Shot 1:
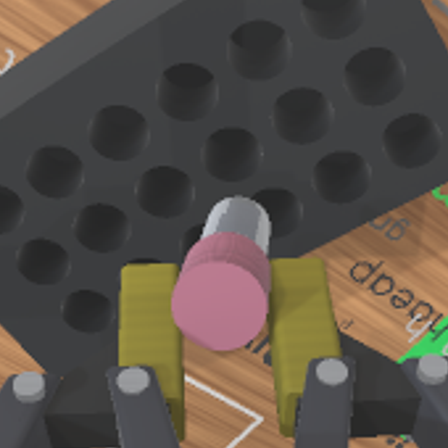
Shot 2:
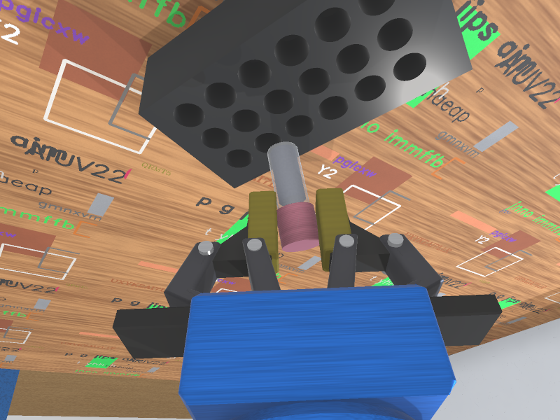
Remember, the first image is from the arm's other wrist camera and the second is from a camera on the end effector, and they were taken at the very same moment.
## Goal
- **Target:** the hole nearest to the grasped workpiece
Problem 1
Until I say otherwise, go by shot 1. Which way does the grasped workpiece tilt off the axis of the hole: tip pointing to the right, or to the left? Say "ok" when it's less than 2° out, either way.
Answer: Right

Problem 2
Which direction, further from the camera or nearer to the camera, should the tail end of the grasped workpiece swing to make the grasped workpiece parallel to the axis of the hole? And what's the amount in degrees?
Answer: 14.6° further

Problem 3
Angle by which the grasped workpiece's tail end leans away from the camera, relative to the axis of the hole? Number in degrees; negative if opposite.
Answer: -14.6

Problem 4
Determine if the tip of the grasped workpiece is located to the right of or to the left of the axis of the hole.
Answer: Right

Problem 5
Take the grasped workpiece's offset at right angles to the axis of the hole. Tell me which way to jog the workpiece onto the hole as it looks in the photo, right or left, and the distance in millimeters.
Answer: Left, 1.1 millimeters

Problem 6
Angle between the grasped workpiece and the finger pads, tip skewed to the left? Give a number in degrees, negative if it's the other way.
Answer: -8.1
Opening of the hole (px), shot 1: (231, 155)
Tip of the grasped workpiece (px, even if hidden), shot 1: (238, 225)
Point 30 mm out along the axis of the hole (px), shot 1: (233, 229)
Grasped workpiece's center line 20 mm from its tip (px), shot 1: (230, 261)
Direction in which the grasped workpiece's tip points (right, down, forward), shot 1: [0.13, -0.39, 0.91]
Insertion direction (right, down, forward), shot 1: [0.03, -0.61, 0.79]
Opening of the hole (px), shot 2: (278, 102)
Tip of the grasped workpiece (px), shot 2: (281, 149)
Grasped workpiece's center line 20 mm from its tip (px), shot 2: (291, 195)
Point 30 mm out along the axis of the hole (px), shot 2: (285, 153)
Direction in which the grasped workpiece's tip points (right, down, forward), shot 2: [-0.18, -0.92, 0.35]
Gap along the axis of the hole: 28.0 mm
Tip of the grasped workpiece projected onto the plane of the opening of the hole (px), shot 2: (276, 101)
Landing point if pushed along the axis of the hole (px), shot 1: (236, 156)
